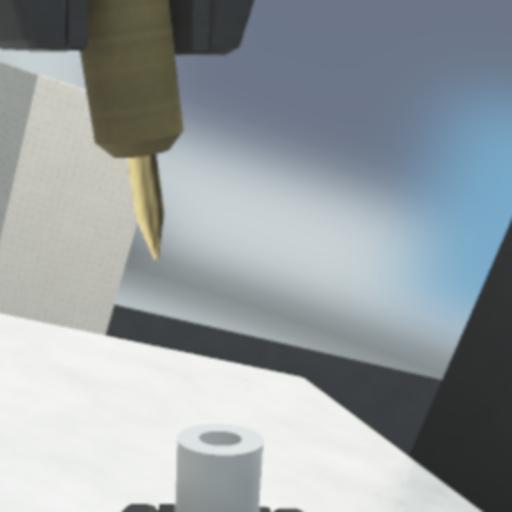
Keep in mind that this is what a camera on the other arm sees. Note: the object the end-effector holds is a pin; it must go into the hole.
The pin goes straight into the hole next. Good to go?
Not yet. Swing the pin's rear end 9° right and 3° to the far side, pivoting on its tip. Move the pin 9.1 mm right and 14.2 mm to the near side. Then guide it straight in.
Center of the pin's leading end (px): (156, 259)
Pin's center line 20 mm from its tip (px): (133, 96)
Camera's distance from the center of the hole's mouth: 11.7 cm
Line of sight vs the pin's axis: 77°
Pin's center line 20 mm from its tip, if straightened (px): (159, 94)
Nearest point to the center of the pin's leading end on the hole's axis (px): (227, 282)
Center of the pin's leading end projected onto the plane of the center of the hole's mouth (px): (154, 400)
